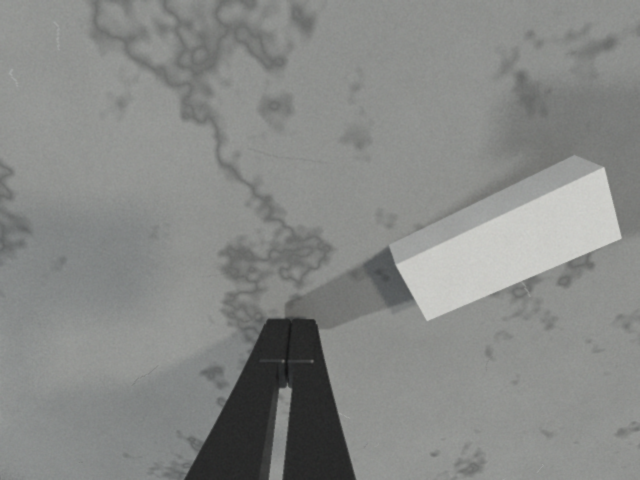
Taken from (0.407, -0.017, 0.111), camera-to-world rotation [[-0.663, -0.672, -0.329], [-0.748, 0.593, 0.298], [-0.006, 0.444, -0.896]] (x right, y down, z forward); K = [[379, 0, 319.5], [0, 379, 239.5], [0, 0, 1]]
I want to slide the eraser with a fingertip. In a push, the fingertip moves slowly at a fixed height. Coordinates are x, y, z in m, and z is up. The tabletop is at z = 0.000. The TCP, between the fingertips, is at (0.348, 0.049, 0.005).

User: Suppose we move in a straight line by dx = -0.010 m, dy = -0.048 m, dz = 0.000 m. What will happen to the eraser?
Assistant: It slides along with almost no turn.

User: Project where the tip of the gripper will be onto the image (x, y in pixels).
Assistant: (420, 272)

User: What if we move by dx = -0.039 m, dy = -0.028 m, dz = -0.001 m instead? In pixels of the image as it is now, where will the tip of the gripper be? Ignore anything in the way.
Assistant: (419, 352)

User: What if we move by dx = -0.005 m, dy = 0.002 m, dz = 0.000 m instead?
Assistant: (295, 342)
